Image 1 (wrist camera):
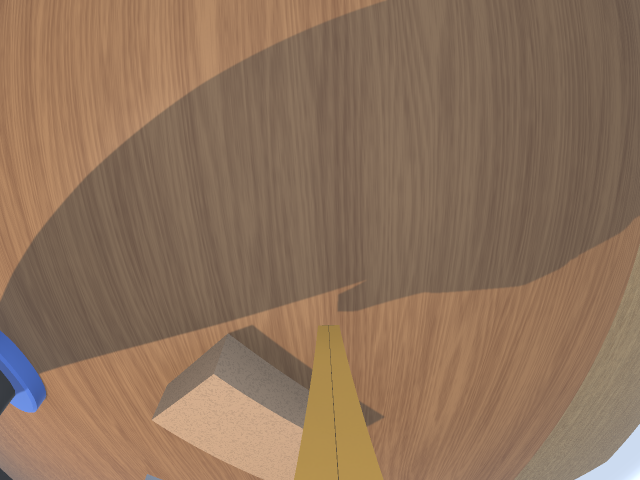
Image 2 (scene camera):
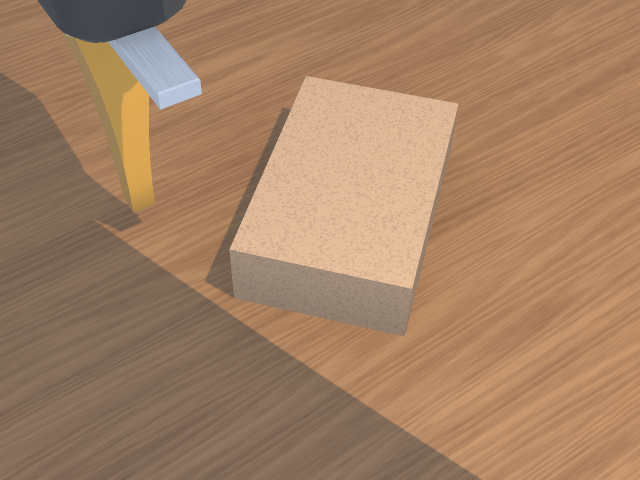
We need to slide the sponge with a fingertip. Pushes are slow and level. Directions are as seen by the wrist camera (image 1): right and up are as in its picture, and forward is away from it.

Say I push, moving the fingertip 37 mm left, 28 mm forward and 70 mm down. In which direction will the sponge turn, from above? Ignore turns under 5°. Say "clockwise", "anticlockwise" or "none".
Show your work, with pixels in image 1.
The push goes from (328, 331) to (261, 429).
In image 1, it goes mostly down.
The center of mass is at (260, 426).
The push's line passes through the center of mass.
Pushing down, through the center of mass, slides it with almost no turn.
Answer: none

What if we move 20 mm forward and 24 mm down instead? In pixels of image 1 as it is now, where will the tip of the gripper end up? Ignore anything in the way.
(327, 365)

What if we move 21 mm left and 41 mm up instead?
(277, 232)

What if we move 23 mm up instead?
(328, 276)

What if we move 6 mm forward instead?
(328, 328)

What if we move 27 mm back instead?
(330, 354)
